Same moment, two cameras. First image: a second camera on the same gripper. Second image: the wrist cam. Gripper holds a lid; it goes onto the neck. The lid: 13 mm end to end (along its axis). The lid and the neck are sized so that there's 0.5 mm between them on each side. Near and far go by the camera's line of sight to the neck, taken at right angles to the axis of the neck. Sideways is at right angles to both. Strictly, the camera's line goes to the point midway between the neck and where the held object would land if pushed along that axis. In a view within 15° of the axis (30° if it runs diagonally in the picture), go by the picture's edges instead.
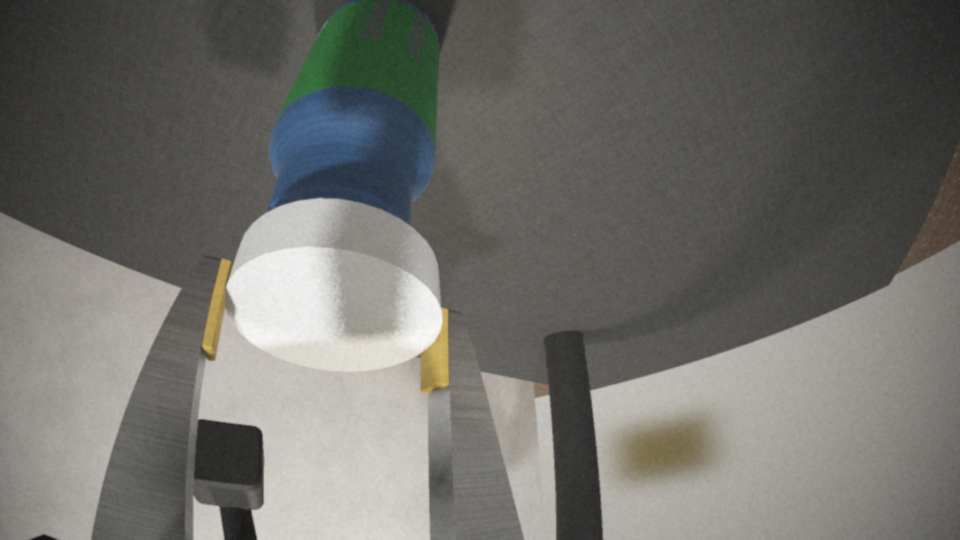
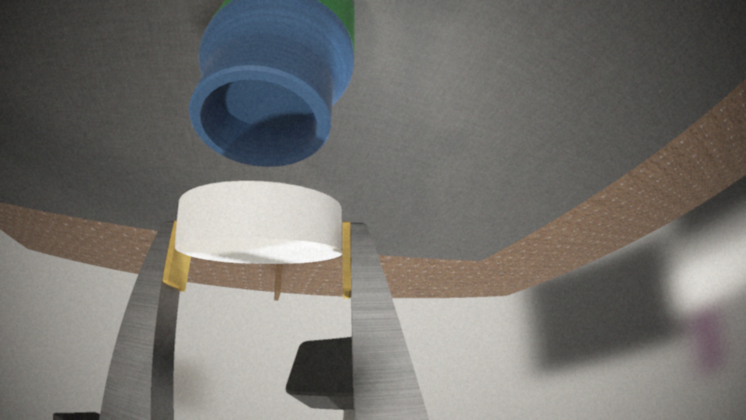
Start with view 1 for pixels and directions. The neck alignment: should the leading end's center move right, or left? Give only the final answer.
Left
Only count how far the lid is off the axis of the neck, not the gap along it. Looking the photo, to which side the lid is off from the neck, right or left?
Right
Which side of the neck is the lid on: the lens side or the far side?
the lens side
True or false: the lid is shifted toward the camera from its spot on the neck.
True
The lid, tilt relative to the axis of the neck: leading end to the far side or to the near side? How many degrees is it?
Far side, 11°
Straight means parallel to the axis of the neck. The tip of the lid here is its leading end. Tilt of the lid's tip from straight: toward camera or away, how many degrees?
Away, 11°
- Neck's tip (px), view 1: (336, 235)
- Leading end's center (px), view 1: (337, 276)
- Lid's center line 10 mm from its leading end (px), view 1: (332, 313)
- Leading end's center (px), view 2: (260, 210)
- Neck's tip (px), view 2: (257, 126)
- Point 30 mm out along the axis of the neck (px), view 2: (238, 224)
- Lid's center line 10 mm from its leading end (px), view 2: (259, 245)
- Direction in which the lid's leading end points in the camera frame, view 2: [-0.06, -0.96, 0.27]
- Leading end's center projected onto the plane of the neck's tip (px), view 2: (268, 155)
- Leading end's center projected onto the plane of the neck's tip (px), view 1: (347, 208)
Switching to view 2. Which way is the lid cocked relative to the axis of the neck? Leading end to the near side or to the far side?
Near side
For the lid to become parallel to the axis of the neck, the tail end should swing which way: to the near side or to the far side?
Near side
